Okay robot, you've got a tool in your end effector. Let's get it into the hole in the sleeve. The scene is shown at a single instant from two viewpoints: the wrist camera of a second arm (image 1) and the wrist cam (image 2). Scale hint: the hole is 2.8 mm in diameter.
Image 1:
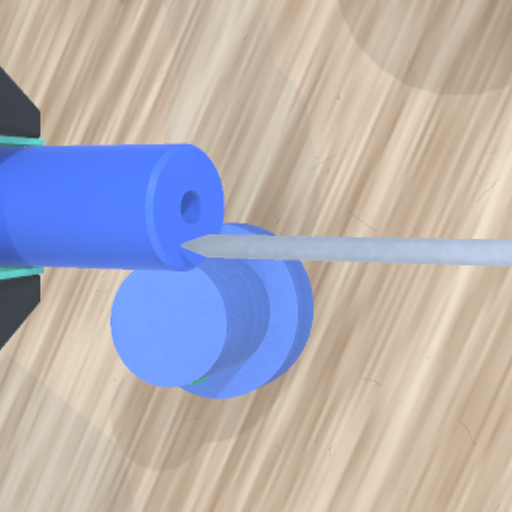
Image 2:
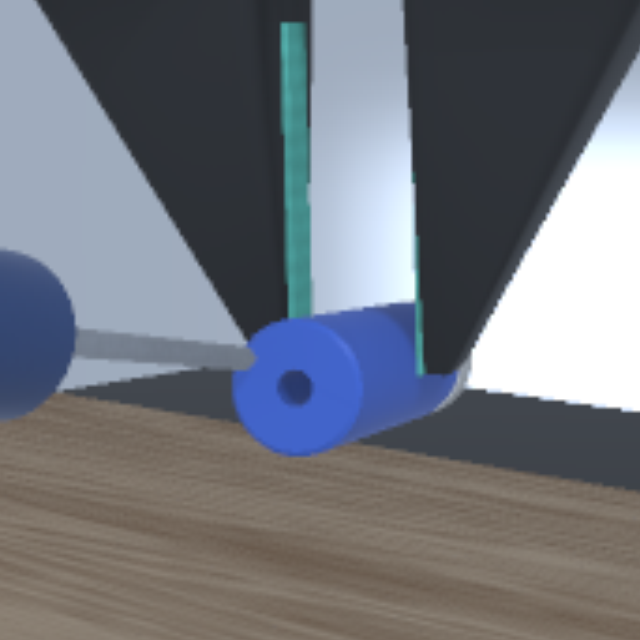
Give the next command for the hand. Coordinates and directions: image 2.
Swing the tool's back end 6° toward the bottom of the picture, pivoting on its tip. Shift the tool 3 mm toward the bottom of the picture and 2 mm nearer to the camera. Then push it straight in.
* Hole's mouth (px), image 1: (191, 207)
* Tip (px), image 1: (181, 245)
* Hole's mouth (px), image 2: (295, 388)
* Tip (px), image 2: (255, 359)
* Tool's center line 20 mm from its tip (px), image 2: (150, 349)
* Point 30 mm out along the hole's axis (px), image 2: (128, 430)
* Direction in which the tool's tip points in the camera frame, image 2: [0.22, 0.12, 0.97]
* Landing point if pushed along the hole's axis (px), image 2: (258, 358)
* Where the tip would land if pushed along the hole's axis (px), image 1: (174, 245)
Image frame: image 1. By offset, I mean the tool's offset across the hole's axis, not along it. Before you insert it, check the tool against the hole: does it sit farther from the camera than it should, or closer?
Closer
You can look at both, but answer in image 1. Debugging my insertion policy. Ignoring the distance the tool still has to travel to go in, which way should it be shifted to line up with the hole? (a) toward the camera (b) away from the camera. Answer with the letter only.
b
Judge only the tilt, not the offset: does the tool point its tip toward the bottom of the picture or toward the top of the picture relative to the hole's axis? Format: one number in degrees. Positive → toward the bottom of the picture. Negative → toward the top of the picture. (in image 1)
0
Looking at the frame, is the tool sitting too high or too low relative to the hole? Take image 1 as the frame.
Too low
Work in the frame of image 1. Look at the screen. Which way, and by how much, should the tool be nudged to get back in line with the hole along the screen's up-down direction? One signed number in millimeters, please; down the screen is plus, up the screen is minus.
-3 mm
